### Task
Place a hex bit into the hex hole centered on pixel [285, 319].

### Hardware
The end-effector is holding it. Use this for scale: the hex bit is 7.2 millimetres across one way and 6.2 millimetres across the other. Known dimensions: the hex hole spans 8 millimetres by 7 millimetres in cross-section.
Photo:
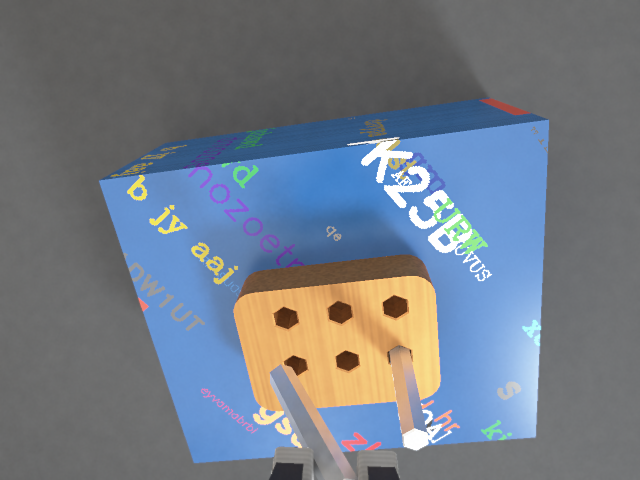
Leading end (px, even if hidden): x=280, y=374
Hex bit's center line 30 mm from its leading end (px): x=322, y=451
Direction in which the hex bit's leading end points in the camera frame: [-0.38, -0.31, 0.87]
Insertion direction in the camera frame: [0.04, -0.39, 0.92]
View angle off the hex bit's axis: 38°
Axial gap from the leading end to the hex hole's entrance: 18 mm
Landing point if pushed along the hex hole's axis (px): x=287, y=336

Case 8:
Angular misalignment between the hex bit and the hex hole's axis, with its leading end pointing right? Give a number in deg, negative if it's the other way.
-23

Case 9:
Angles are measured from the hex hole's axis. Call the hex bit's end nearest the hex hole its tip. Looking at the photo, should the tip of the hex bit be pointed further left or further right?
It should be pointed further right.

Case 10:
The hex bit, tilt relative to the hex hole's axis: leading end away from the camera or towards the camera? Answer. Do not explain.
Away

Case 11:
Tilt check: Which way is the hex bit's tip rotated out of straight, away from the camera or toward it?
The tip is rotated 8° away from the camera.

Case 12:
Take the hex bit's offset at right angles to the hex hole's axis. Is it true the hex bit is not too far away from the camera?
No

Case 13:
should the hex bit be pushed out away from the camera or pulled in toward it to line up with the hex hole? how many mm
pulled in toward the camera, 6 mm

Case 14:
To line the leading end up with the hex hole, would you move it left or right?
Left
